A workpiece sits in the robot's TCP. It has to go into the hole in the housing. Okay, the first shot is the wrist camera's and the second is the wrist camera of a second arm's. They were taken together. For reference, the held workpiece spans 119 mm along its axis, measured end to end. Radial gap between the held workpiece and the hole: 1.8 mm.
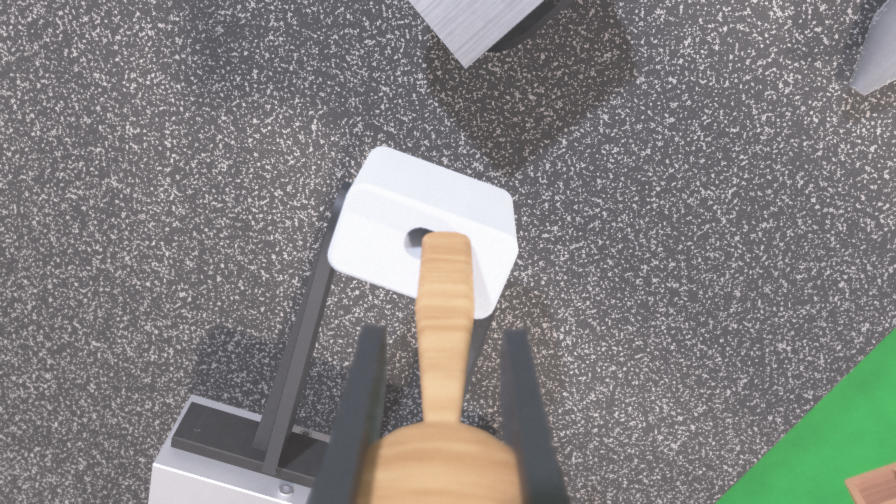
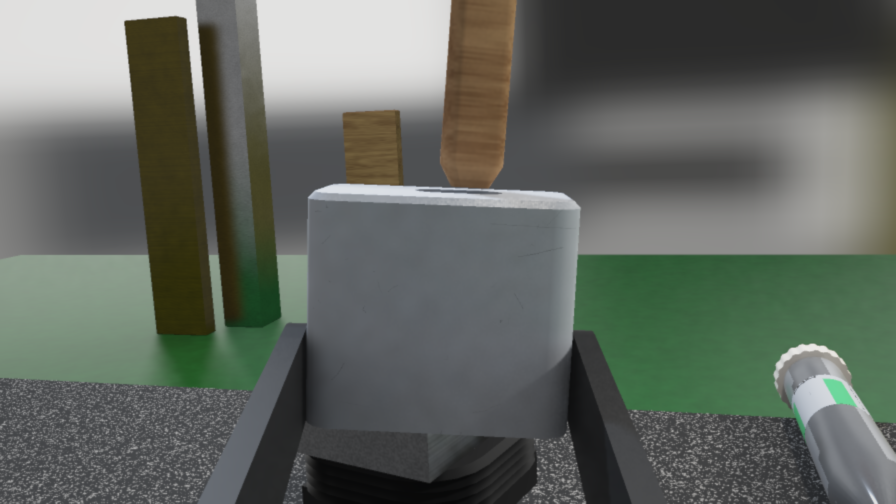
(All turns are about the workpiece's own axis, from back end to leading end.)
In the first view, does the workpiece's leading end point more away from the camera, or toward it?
away
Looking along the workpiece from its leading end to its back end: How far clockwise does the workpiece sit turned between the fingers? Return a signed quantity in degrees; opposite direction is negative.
0
